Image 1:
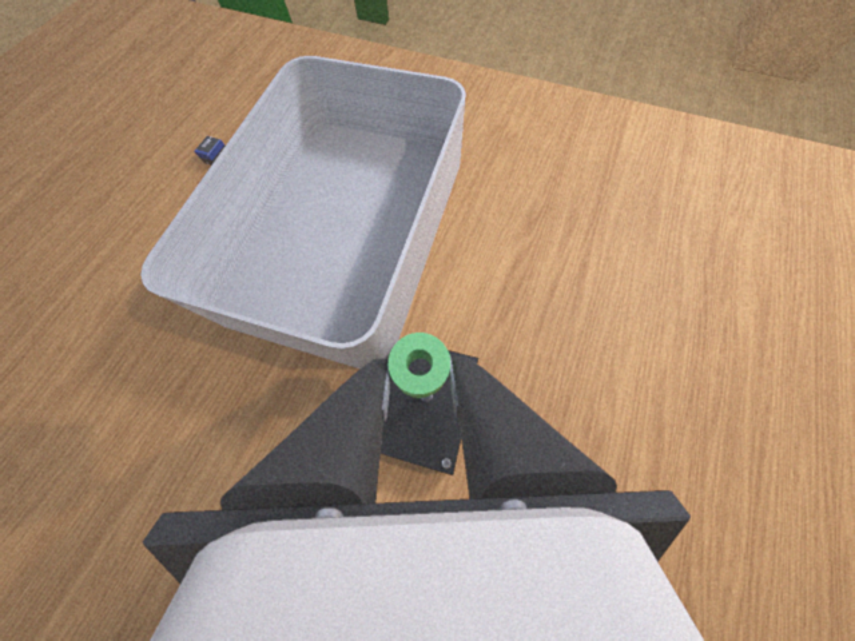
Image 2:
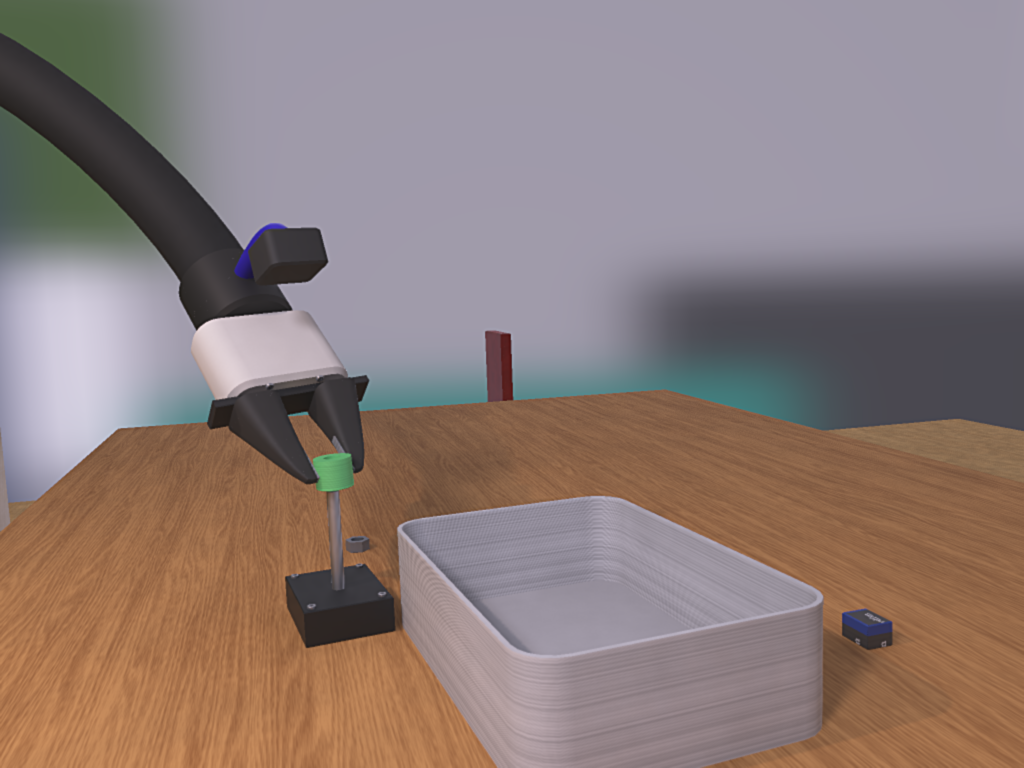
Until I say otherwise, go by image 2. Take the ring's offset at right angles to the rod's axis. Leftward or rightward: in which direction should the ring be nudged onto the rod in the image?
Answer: Leftward
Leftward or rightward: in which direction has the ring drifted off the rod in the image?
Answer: Rightward
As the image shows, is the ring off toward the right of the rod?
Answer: Yes
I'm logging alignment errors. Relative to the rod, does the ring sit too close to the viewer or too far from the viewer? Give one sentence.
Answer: It sits too close to the viewer.
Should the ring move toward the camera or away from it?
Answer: away
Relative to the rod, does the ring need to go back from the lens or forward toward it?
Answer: Back from the lens, 3.1 mm.
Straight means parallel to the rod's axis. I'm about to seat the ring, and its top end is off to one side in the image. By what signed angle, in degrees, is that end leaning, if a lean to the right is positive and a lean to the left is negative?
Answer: -3.1°
